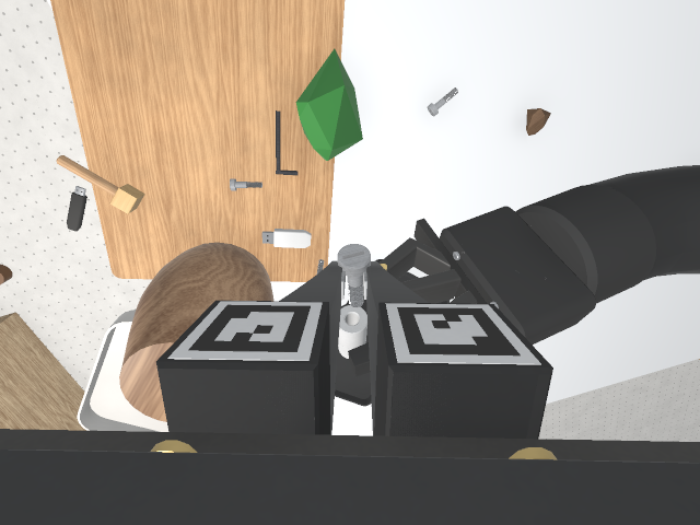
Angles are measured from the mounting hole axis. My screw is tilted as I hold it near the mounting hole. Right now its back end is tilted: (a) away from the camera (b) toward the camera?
a

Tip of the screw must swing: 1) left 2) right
1

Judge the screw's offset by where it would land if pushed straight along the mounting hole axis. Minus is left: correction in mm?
-1.8 mm

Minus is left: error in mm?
1.8 mm

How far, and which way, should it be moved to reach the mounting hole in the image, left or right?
1.8 mm left

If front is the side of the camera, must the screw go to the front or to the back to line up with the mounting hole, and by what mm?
To the back, 2.5 mm.

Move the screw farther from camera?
Yes
